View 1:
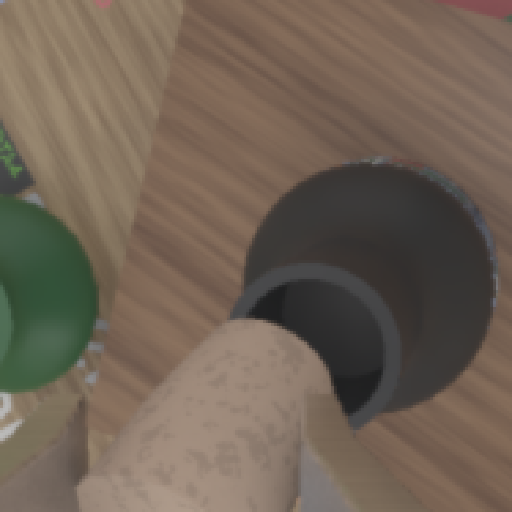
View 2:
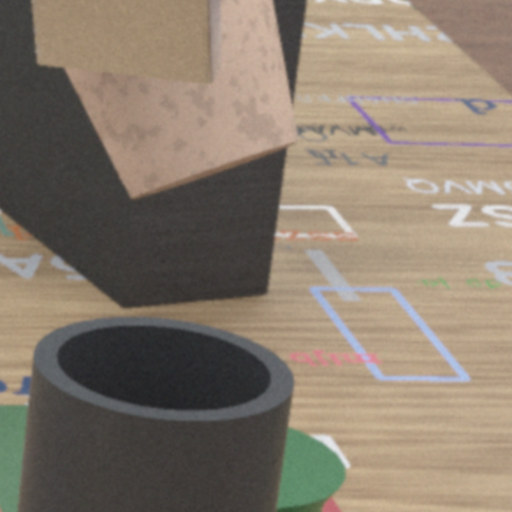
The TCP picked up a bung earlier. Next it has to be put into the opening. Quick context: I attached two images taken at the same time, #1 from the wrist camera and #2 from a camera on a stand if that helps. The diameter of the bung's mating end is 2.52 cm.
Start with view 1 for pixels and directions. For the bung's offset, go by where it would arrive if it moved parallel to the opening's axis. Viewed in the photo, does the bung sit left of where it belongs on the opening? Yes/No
Yes
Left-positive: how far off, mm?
1.3 mm
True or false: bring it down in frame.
True
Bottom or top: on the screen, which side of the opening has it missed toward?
top
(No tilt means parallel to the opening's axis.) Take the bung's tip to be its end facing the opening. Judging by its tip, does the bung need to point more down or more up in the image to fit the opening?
down
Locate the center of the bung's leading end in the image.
(268, 371)
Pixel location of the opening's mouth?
(310, 353)
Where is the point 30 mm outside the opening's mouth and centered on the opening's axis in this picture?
(269, 399)
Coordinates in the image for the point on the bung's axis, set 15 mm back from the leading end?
(225, 442)
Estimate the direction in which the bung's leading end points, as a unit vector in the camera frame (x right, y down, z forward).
[0.40, -0.66, 0.64]
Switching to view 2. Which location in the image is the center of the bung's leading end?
(214, 170)
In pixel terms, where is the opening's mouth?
(163, 366)
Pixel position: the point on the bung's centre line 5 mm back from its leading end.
(200, 129)
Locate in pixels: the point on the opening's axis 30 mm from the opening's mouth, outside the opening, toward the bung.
(192, 127)
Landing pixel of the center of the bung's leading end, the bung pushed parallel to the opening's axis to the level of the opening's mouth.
(189, 367)
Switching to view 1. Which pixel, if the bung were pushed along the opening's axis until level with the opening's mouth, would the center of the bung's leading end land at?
(303, 336)
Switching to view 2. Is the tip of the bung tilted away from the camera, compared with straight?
No
